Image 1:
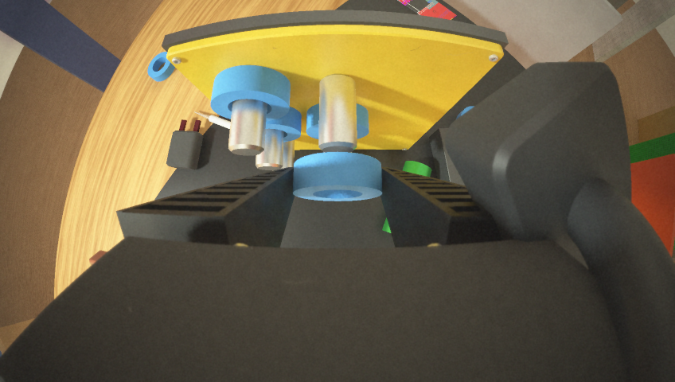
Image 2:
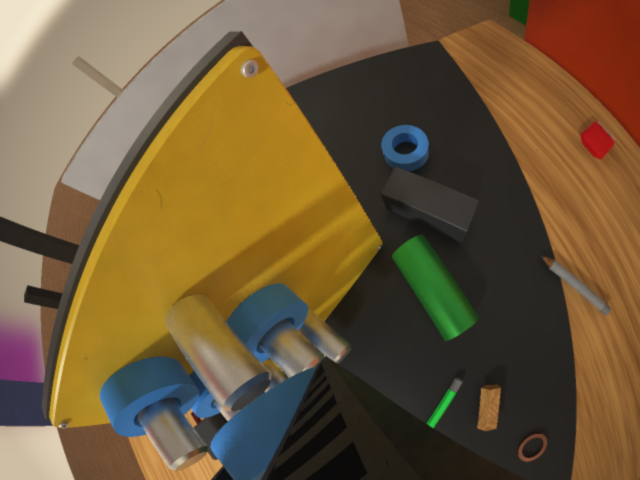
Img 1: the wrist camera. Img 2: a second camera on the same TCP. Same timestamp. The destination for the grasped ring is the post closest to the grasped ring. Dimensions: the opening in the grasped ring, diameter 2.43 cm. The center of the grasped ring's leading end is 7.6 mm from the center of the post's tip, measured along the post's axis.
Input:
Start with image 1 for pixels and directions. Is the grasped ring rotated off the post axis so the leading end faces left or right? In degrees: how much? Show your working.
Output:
Leading end at [337, 166]
10 mm back along its center line: [337, 185]
If it were straight, that would be at [337, 186]
The difference has a component of 0.1 px left
At about 2.04 px/mm, that's 0.1 / 2.04 = 0.0 mm
Its back end leans asin(0.0 / 10) = 0° that way
=> 0 degrees
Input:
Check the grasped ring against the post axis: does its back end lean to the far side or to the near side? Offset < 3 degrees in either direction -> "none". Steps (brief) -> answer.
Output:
If it were straight, the grasped ring would be seen about 79° from end-on
It's seen about 74° from end-on
Its back end leans 79 - 74 = 5° to the near side, so its leading end points to the far side
=> Near side
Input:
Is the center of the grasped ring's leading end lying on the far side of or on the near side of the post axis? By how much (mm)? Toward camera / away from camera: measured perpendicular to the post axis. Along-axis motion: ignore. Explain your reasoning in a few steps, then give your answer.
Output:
Image 1: leading end at [337, 166], post at [337, 150]
Image 2: leading end at [271, 413], post at [251, 396]
Let g be the gap along the axis, d the offset away from image 1's camera, and s the offset to the right in image 1
s ≈ -0.2 mm
In image 1 it looks 7.9 mm out along the axis: 0.97 g + 0.25 d = 7.9
In image 2 it looks 1.1 mm across the axis (right is positive): 0.6 d + 0.8 s = 1.1
Solving: g = 7.6 mm, d = 2.1 mm
=> Far side, 2.1 mm
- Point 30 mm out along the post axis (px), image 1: [338, 211]
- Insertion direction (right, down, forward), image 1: [-0.01, -1.00, 0.09]
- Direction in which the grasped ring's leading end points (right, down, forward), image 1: [0.00, -0.98, 0.19]
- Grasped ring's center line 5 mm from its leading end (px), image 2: [281, 425]
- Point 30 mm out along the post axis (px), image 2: [323, 466]
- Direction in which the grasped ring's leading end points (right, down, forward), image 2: [-0.68, -0.51, 0.53]
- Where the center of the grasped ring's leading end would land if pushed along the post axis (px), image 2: [254, 395]
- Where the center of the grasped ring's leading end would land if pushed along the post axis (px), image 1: [337, 151]
